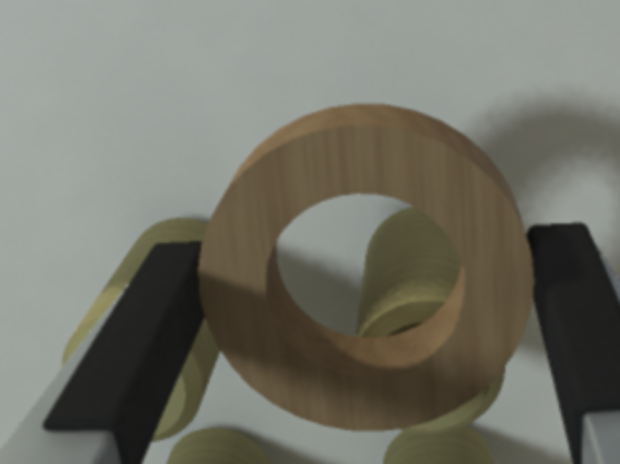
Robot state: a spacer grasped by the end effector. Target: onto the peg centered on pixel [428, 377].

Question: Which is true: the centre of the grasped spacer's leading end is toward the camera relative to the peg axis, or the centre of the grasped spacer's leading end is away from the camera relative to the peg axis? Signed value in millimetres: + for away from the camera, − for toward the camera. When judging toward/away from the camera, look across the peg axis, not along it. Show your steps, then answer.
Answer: Leading end at (369, 255), peg at (428, 377)
Gap along the axis ≈ 1.6 mm
Pushed straight on, it lands at (369, 250)
Its miss has a component of 125.0 px toward the camera
Scale that way ≈ 7.18 px/mm
Offset = 125.0 / 7.18 = 17.4 mm
Answer: -17.4

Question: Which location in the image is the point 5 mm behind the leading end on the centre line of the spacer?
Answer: (367, 271)

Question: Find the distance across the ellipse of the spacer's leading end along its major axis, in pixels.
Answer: 309 px

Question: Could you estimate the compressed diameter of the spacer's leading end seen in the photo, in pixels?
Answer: 285 px

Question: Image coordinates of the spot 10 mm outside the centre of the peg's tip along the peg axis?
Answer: (429, 418)

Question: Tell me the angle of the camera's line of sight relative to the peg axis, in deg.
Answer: 30°

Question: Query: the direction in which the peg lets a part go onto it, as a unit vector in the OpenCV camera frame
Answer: [-0.03, -0.38, 0.93]

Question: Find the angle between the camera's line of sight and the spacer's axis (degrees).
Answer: 23°
